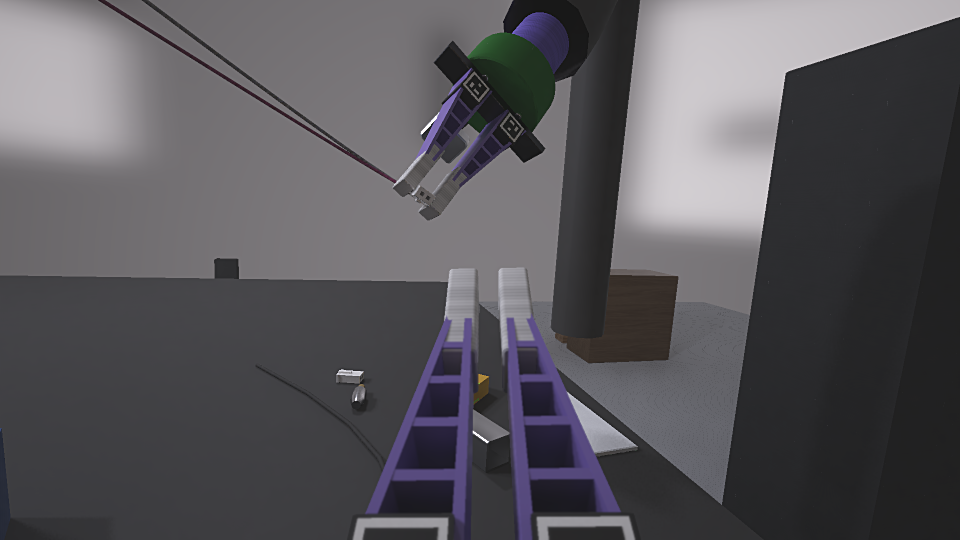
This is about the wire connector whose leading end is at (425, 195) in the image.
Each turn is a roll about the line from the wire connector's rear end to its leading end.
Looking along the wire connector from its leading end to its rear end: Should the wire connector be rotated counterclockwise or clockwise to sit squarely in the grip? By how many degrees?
clockwise, 8.8 degrees
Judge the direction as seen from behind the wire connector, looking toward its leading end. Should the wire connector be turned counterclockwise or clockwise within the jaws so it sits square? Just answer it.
counterclockwise
